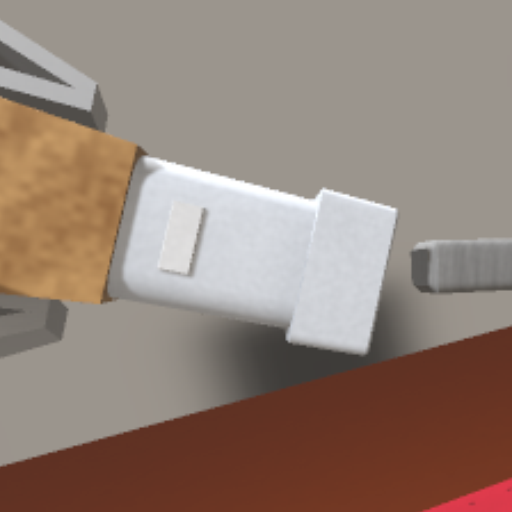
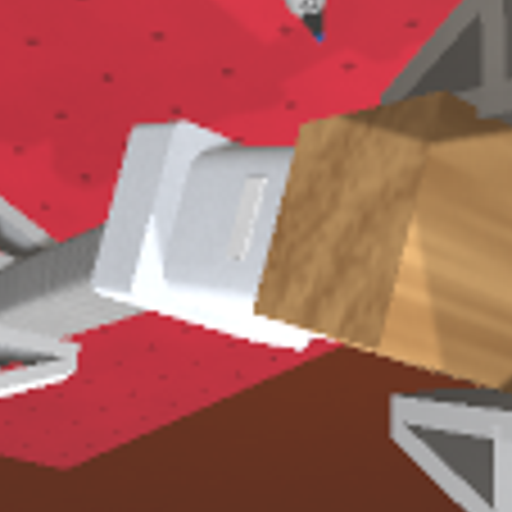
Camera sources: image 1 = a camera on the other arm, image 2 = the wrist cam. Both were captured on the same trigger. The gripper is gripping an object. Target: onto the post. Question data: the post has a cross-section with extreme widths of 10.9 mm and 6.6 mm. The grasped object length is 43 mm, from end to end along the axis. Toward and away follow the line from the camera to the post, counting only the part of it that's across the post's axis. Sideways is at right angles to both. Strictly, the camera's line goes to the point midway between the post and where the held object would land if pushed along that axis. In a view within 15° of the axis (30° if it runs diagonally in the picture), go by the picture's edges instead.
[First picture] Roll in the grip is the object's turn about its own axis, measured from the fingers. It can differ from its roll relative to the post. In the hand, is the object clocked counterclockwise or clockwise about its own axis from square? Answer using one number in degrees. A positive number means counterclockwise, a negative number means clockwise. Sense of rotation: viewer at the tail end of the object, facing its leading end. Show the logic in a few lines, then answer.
Across its leading end, its midline runs from (354, 345) to (384, 215)
Square in the fingers, that would run from (358, 344) to (379, 219)
So it's rolled about 17° clockwise
Answer: -17
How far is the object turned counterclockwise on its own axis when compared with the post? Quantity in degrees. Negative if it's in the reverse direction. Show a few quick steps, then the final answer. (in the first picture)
Across its leading end, its midline runs from (354, 345) to (384, 215)
Matched to the post, that would run from (355, 345) to (383, 215)
So it's rolled about 1° clockwise
Answer: -1
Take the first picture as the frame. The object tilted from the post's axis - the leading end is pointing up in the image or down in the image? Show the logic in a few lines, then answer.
Leading end at (369, 280)
30 mm back along its center line: (83, 216)
If it were straight, that would be at (77, 291)
The difference has a component of 75.2 px up in the image
At about 9.57 px/mm, that's 75.2 / 9.57 = 7.9 mm
Its tail end leans asin(7.9 / 30) = 15° that way, so its leading end points down in the image
Answer: Down
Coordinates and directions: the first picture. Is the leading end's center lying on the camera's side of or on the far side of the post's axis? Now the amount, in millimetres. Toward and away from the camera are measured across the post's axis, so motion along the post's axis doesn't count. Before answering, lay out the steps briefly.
The first picture: leading end at (369, 280), post at (419, 267)
The second picture: leading end at (199, 237), post at (152, 258)
Let g be the gap along the axis, d the offset away from the first picture's camera, and s the offset downward in the first picture
s ≈ 1.4 mm
In the first picture it looks 6.3 mm out along the axis: 0.97 g + 0.24 d = 6.3
In the second picture it looks 5.2 mm out along the axis: 0.57 g + 0.7 d + 0.43 s = 5.2
Solving: g = 6.1 mm, d = 1.6 mm
Answer: Far side, 1.6 mm
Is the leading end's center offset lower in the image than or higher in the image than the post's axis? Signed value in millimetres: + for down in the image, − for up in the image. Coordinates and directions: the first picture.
+1.4
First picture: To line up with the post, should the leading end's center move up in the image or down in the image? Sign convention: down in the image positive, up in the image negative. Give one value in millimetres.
-1.4
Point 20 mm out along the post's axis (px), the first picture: (245, 273)
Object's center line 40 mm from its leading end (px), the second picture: (483, 259)
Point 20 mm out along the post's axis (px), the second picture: (271, 214)
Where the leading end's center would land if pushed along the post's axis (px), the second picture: (166, 249)
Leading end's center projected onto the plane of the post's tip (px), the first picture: (417, 278)
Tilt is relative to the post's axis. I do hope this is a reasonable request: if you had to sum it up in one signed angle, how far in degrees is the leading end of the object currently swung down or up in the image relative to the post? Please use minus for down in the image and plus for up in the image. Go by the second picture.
+13°
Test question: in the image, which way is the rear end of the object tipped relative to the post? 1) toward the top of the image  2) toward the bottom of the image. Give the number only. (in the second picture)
2
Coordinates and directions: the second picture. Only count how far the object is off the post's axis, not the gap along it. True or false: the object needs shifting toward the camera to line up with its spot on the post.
True
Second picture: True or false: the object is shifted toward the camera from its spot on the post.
False
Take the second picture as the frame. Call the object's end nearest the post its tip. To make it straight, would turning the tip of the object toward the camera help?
Yes
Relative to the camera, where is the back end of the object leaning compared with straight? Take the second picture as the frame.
Toward the camera
